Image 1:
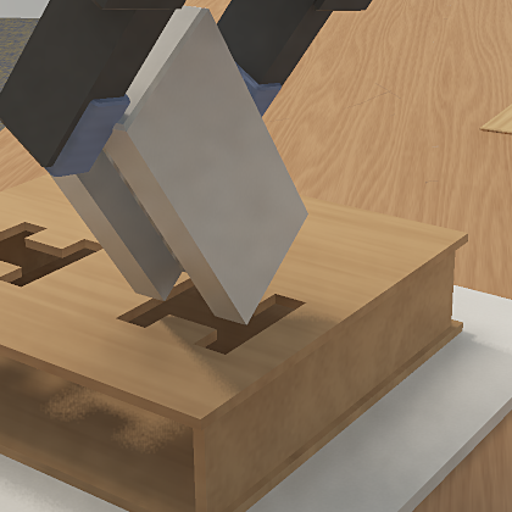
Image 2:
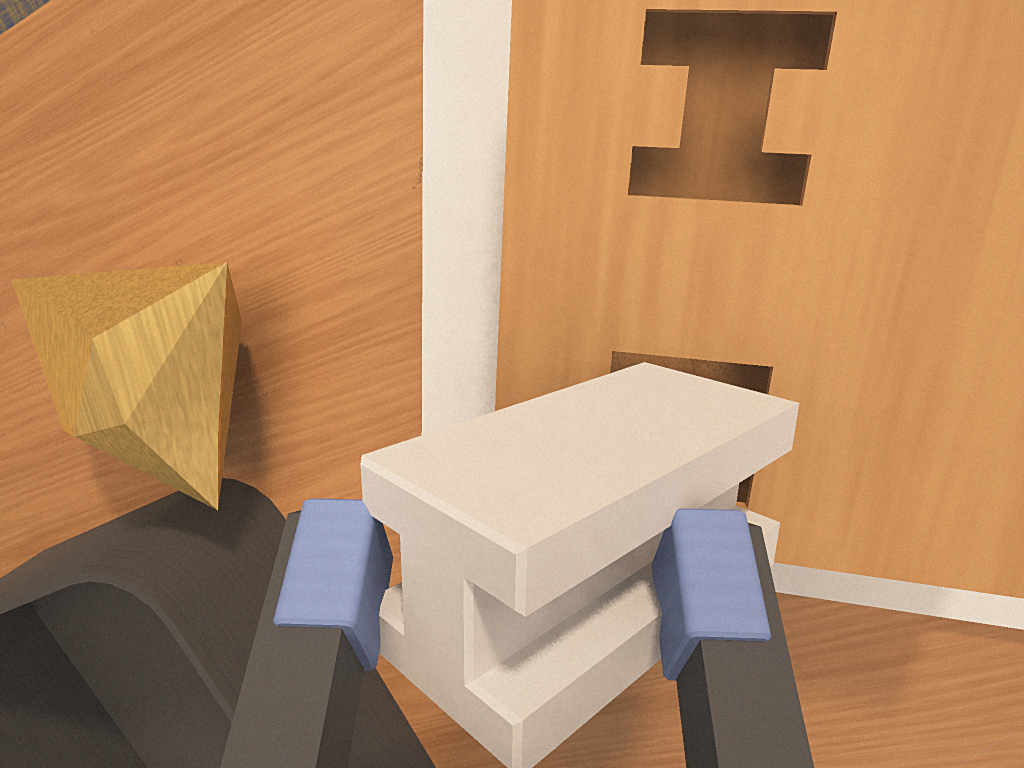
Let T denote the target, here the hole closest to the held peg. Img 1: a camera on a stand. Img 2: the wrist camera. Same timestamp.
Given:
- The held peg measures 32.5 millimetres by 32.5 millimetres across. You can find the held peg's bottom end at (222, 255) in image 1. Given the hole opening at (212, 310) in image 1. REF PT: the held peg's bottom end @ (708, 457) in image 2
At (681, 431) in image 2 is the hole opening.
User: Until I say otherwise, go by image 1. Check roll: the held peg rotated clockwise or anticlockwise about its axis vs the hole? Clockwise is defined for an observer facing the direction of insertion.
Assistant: Anticlockwise
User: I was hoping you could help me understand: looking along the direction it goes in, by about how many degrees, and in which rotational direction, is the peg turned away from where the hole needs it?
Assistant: 2° counterclockwise
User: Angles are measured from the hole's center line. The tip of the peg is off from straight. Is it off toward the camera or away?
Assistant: away
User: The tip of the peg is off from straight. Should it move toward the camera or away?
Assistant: toward
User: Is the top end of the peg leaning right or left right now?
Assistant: Left
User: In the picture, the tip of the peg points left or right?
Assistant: right
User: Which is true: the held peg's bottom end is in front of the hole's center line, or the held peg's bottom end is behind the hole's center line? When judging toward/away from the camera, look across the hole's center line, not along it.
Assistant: Behind
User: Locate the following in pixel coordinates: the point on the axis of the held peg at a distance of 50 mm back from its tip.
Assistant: (141, 119)
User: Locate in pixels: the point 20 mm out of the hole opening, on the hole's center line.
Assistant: (210, 233)
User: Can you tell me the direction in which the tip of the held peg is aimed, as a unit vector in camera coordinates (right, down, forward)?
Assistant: [0.32, 0.60, 0.73]
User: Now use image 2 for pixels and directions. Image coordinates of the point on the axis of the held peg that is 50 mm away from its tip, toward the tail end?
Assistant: (534, 552)
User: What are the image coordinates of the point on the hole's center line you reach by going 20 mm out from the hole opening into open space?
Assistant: (684, 470)
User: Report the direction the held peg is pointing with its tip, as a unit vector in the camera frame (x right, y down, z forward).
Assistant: [0.72, -0.21, 0.67]
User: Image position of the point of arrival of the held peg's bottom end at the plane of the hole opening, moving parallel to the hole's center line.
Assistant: (704, 433)
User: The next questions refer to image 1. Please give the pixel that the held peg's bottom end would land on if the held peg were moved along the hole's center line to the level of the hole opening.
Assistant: (223, 303)
